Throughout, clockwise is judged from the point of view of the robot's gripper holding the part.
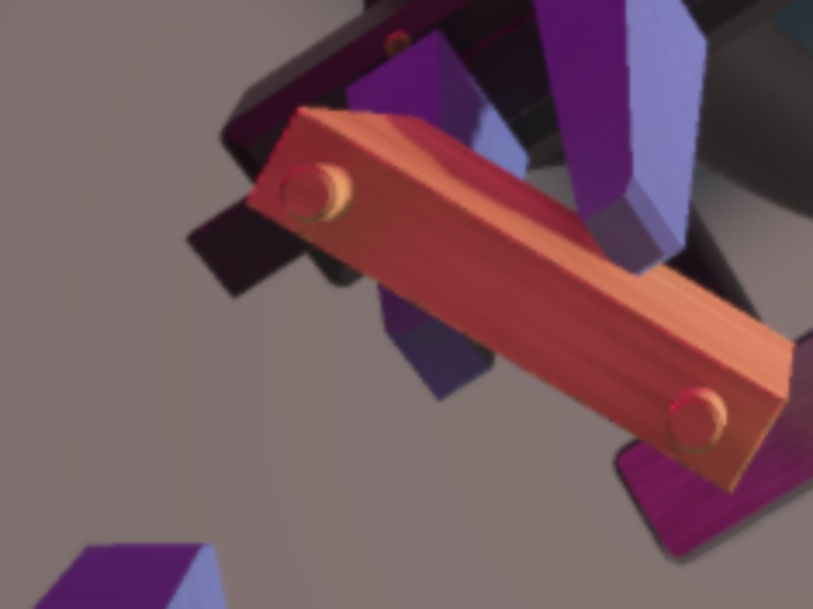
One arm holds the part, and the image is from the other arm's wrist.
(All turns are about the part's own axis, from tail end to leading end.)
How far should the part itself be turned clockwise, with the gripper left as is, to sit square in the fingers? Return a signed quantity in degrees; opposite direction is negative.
-27
